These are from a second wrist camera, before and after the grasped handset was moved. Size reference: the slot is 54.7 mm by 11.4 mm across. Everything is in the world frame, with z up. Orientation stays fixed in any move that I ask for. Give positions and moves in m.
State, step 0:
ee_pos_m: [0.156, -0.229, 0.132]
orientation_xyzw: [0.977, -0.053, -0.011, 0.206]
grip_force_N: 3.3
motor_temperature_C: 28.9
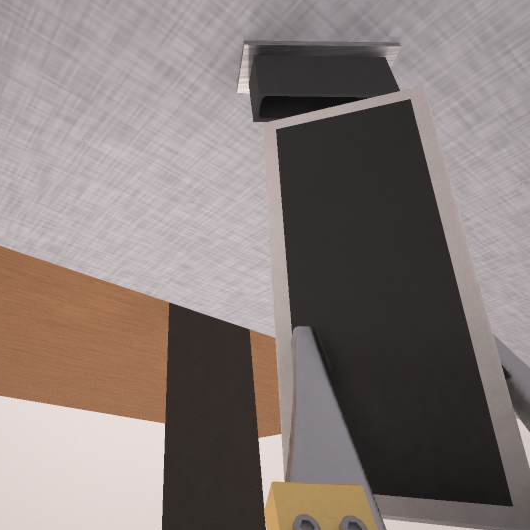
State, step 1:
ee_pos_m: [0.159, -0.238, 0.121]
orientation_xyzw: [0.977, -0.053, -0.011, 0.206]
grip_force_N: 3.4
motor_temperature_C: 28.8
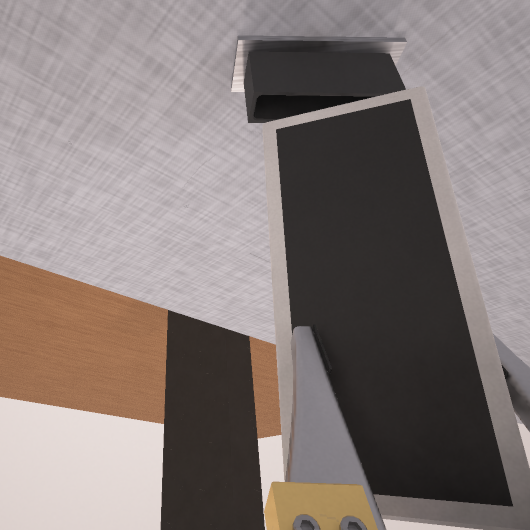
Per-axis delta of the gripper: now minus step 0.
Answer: [0.003, -0.009, -0.011]

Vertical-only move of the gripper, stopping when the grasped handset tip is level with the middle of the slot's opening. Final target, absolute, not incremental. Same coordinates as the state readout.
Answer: [0.159, -0.238, 0.108]

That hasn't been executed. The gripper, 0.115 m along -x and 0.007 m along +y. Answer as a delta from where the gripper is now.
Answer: [-0.115, 0.007, 0.000]
